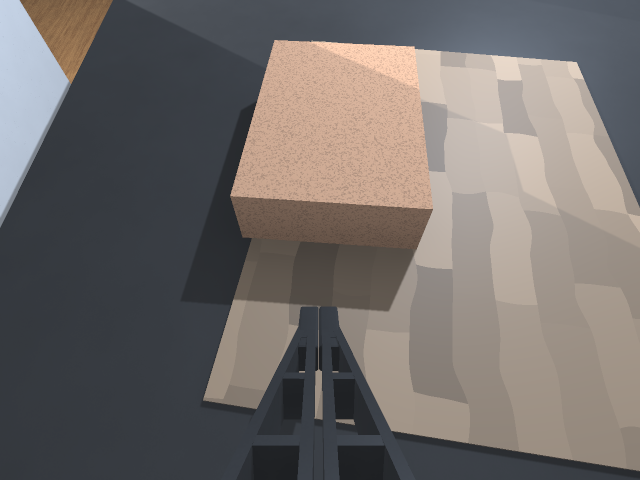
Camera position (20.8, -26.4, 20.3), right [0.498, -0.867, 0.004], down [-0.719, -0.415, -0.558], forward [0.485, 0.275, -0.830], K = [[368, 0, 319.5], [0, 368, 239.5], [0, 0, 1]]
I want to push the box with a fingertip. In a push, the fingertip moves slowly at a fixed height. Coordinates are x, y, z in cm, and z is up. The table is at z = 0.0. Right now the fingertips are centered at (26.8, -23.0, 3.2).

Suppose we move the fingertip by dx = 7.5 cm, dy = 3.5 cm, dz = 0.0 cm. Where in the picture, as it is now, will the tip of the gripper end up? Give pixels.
(330, 190)

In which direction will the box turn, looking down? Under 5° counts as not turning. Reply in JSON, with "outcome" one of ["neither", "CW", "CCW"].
{"outcome": "neither"}
